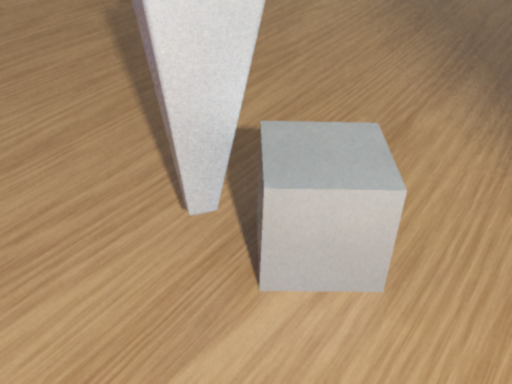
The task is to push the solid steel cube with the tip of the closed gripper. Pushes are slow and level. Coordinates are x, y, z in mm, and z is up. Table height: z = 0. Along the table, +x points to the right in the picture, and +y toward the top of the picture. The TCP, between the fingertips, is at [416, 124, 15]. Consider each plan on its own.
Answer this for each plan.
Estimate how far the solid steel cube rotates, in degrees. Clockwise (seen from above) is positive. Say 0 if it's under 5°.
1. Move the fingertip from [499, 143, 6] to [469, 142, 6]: -29
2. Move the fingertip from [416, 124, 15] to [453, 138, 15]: 37
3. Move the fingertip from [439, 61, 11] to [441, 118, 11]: 37
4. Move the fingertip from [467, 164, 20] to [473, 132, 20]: 22
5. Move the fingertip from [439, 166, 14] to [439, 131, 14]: -25
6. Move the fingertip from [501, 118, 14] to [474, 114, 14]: 8
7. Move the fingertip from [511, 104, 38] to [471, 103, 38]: 20
